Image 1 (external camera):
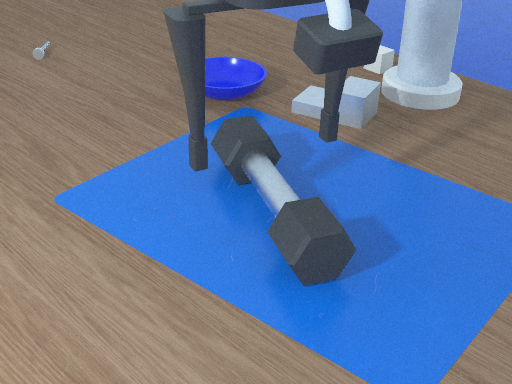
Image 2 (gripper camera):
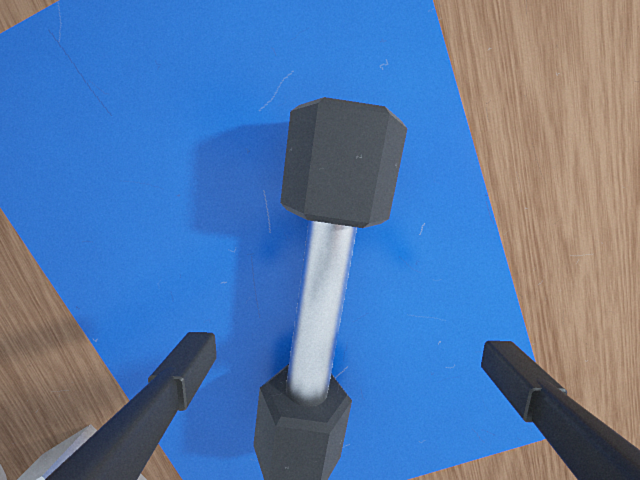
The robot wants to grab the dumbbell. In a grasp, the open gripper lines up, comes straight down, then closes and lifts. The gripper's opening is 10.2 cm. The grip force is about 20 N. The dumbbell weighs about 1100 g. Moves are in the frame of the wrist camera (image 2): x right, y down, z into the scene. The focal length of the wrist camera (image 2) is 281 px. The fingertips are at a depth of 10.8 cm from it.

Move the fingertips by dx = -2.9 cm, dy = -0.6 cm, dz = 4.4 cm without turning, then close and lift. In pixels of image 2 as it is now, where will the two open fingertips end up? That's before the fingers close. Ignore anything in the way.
[192, 303] and [380, 309]

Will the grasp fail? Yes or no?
No

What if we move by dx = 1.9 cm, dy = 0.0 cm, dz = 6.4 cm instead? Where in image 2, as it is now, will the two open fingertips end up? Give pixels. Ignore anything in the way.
[286, 306] and [453, 311]

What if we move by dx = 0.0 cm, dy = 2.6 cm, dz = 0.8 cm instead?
[223, 400] and [471, 409]
